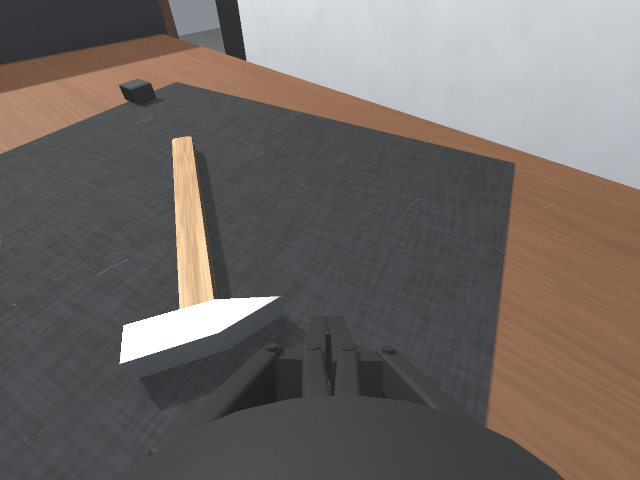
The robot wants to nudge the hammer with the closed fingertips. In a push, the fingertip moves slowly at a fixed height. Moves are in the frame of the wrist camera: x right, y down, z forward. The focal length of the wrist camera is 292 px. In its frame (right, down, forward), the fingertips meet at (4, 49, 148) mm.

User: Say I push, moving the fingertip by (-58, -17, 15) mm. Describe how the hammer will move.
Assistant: It slides, and turns counterclockwise by about 20° (seen from above).
